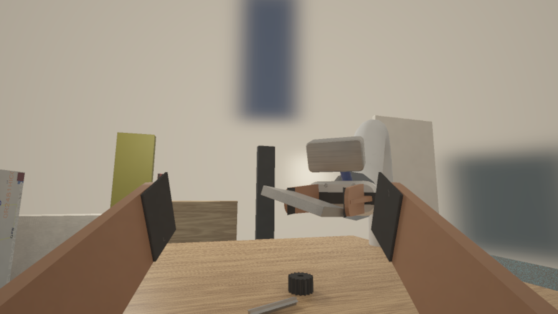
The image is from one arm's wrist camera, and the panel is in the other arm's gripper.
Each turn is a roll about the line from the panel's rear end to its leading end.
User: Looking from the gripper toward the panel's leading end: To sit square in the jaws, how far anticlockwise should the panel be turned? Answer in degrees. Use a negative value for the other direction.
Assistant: -16.7

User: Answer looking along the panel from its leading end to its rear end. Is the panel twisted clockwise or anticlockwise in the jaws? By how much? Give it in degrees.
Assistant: Clockwise, 16.7°

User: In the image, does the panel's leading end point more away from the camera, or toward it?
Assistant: Toward
